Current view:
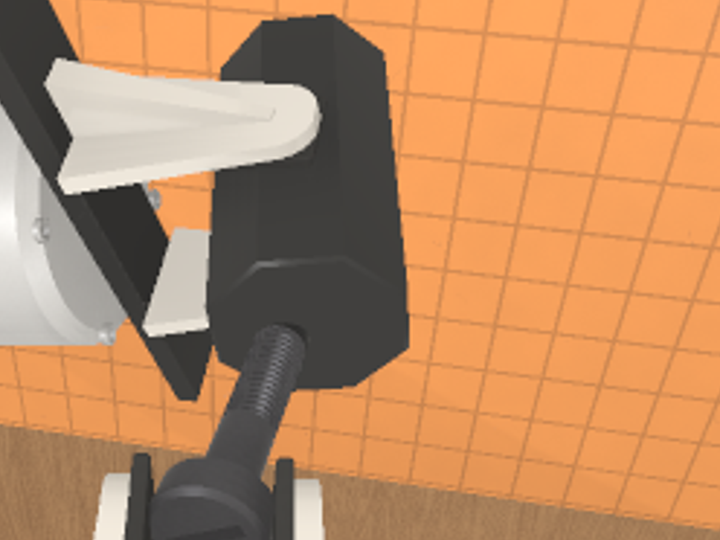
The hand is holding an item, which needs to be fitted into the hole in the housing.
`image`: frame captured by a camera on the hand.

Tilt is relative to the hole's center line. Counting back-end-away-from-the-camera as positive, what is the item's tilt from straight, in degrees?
-14 degrees
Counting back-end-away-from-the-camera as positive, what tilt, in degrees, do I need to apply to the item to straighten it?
14 degrees
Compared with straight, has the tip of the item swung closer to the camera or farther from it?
farther
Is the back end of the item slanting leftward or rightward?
It slants leftward.
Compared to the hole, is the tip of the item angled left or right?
Right.
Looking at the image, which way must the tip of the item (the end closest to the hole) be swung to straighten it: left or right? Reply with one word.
left
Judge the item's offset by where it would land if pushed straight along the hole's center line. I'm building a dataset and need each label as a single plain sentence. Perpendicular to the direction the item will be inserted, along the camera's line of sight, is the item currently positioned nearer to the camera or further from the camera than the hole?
It is positioned nearer to the camera.
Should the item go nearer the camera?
No
